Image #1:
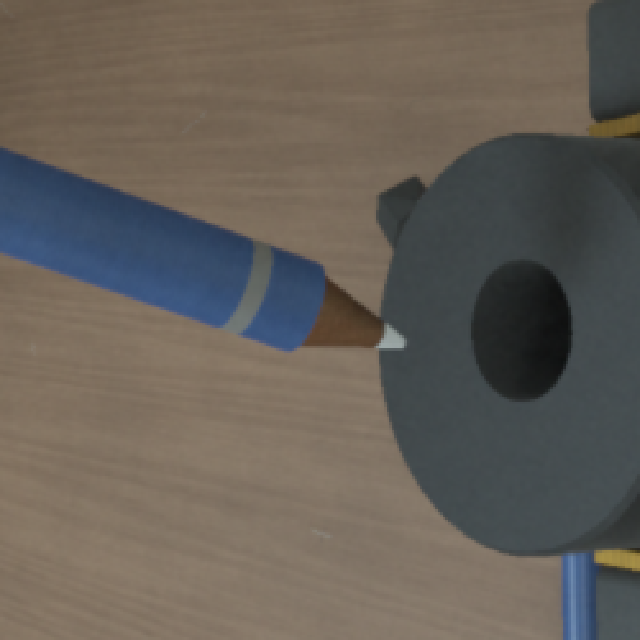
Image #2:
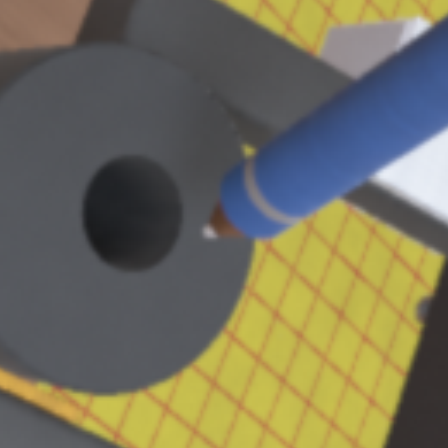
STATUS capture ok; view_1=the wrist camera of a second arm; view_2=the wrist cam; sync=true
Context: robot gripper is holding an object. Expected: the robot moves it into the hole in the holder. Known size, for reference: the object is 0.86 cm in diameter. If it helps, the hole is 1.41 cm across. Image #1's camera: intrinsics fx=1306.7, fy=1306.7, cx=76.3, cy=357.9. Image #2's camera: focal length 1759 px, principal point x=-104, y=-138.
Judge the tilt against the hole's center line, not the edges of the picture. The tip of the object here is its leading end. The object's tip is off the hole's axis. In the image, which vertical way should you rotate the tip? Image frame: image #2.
Up
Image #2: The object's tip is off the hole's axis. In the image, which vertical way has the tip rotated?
Down
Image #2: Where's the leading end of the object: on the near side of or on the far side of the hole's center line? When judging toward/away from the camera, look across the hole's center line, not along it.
Far side
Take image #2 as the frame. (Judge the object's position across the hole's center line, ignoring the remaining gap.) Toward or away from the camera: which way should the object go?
Toward the camera
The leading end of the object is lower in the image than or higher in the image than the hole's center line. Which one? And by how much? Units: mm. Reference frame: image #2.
1 mm lower
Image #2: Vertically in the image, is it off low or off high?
Low
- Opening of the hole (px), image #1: x=519, y=330
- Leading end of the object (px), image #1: x=403, y=343
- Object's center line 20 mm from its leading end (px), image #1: x=207, y=273
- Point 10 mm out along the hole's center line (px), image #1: x=437, y=331
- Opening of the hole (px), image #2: x=132, y=213
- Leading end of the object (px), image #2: x=207, y=232
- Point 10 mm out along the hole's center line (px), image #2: x=176, y=216
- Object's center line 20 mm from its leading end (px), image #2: x=301, y=170
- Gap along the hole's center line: 15 mm
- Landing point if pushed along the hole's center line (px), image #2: x=139, y=226
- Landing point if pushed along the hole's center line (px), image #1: x=530, y=341
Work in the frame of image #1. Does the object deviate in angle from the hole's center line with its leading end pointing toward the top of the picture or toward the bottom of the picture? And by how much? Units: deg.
19° down
